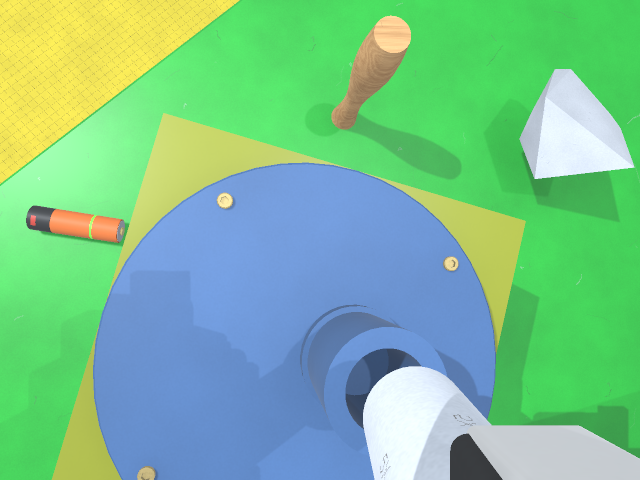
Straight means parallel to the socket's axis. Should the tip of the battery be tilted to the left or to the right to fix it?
The tip should be tilted to the left.
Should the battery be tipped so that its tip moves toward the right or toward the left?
Its tip should move toward the left.
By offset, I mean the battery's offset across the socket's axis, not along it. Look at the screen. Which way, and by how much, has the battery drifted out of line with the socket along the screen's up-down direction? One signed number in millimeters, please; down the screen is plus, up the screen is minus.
-2.9 mm
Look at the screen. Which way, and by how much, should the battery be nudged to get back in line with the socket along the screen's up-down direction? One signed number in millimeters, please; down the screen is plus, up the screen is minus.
+2.9 mm
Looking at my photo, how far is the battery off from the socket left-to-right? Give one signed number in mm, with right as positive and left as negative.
-2.8 mm
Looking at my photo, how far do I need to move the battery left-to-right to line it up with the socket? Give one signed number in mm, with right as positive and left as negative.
+2.8 mm
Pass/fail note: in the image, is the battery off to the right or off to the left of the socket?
Off to the left
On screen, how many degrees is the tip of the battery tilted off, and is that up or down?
3°, up
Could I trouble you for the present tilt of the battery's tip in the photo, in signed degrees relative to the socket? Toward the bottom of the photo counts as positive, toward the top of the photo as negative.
-3°
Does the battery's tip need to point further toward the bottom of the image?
Yes
